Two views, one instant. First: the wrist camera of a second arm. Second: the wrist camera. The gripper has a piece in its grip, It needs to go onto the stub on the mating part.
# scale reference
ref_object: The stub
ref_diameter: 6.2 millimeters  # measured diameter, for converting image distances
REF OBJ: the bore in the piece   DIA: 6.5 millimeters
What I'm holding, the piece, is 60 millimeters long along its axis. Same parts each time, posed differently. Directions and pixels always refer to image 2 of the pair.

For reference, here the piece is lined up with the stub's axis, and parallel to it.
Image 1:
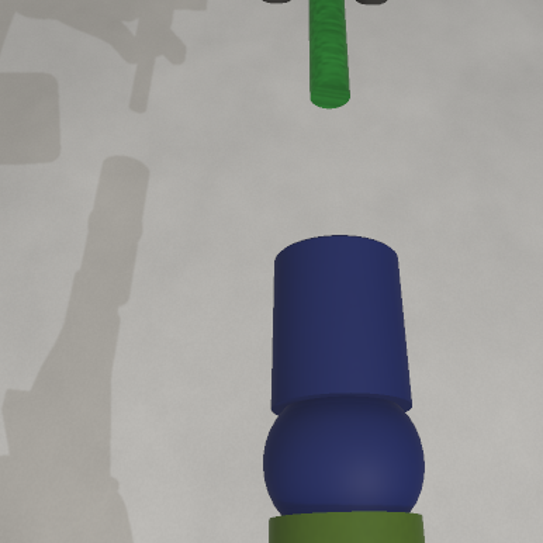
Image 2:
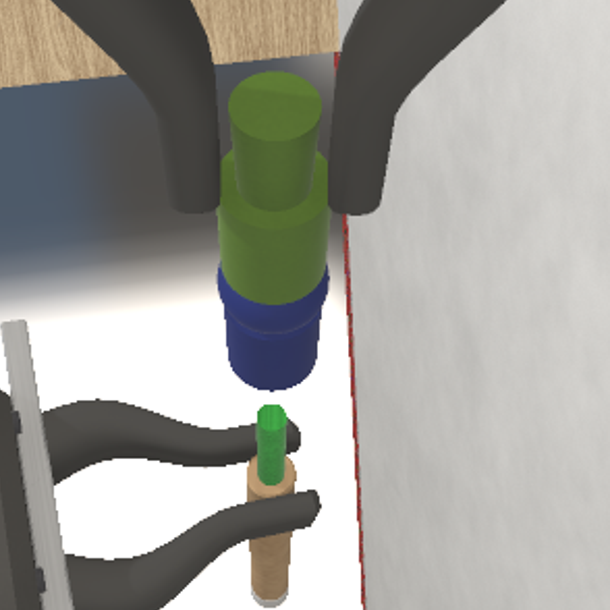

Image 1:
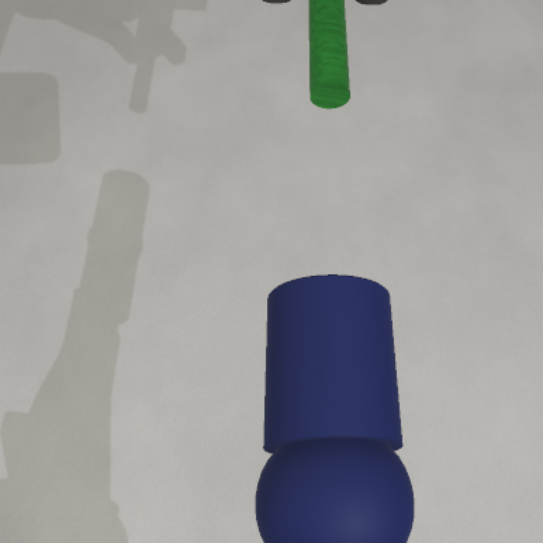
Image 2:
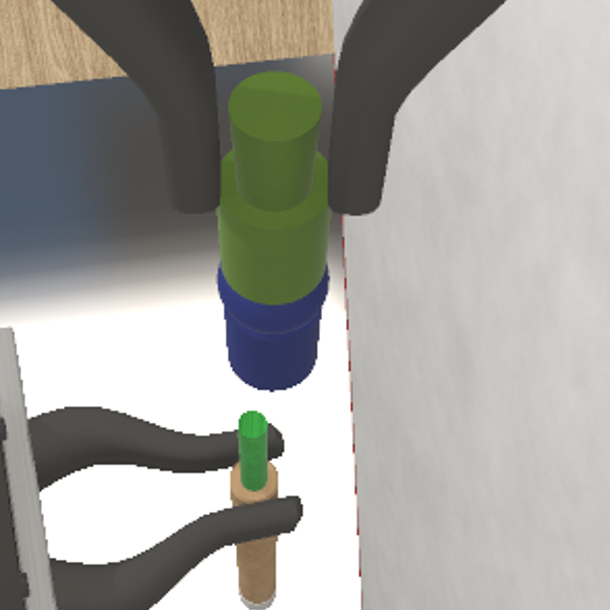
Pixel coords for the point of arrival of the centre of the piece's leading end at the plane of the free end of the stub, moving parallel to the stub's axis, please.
(271, 424)

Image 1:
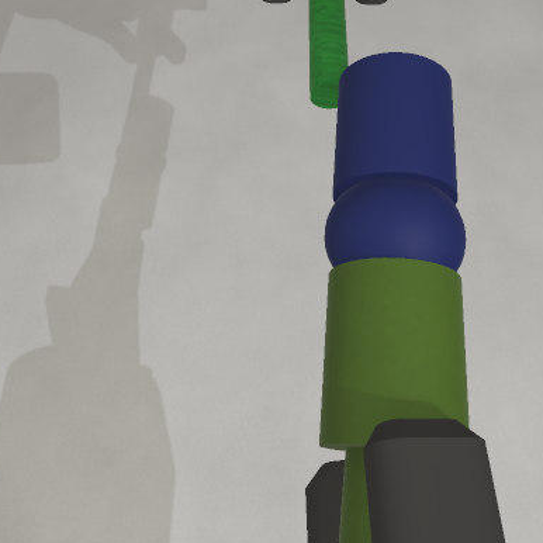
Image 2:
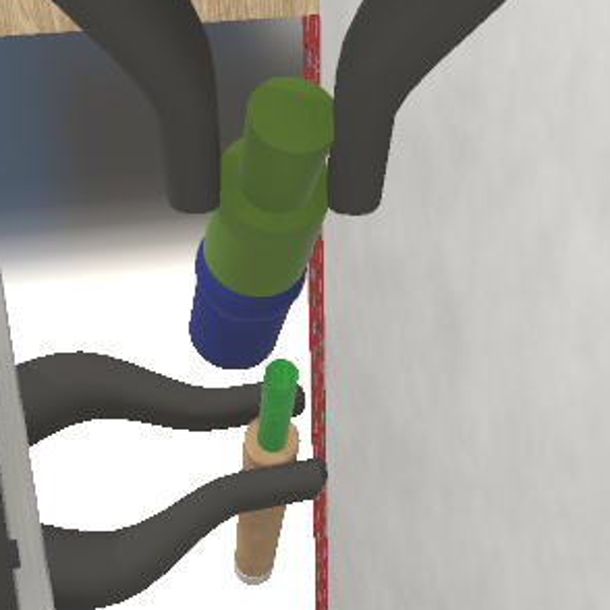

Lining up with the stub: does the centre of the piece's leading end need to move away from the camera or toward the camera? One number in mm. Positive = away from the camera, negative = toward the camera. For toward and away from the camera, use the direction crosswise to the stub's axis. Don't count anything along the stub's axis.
-6

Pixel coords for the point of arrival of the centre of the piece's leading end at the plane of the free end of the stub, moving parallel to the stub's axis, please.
(233, 337)

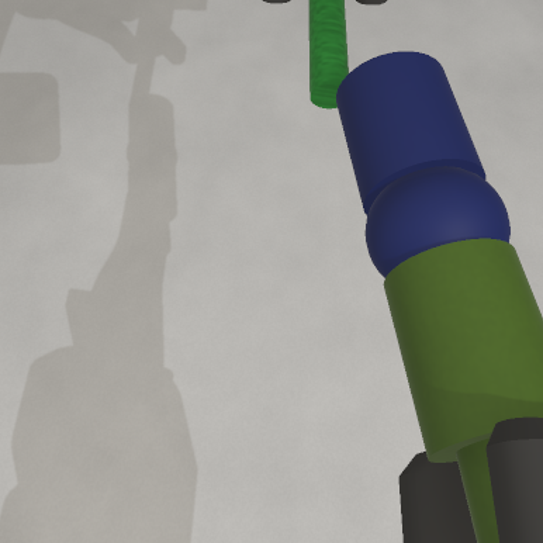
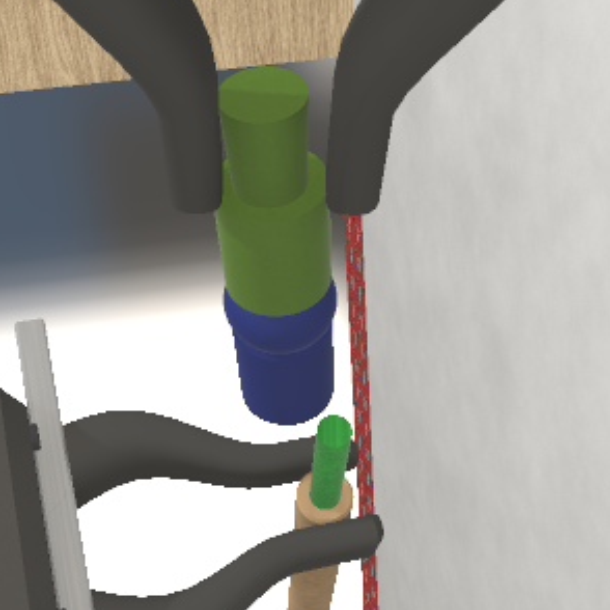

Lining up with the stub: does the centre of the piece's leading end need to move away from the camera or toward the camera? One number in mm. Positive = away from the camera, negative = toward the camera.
-6

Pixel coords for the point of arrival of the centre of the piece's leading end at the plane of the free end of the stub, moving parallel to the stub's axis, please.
(287, 396)
